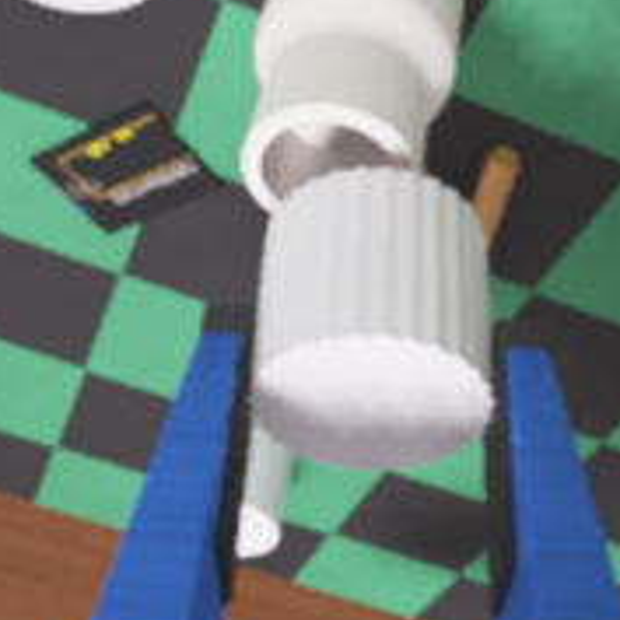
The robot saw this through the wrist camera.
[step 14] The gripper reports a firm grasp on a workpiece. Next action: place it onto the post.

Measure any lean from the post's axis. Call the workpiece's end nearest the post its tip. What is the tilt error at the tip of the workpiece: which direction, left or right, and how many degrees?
Left, 6°

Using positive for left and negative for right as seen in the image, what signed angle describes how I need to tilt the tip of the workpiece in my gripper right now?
-6°

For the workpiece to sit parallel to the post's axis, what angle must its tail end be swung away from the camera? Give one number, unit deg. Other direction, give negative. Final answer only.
-1

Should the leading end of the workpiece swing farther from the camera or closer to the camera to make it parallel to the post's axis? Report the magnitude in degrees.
Farther, 1°

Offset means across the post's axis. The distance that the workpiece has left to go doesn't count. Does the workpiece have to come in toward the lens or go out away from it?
in

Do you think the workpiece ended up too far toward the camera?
No
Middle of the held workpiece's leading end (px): [376, 244]
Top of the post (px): [329, 176]
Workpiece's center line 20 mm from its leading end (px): [371, 376]
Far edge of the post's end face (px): [320, 233]
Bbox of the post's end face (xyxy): [246, 110, 414, 235]
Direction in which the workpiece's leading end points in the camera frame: [0.03, -0.74, 0.67]
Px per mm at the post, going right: 8.0
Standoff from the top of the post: 4.8 mm
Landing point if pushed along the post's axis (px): [380, 216]
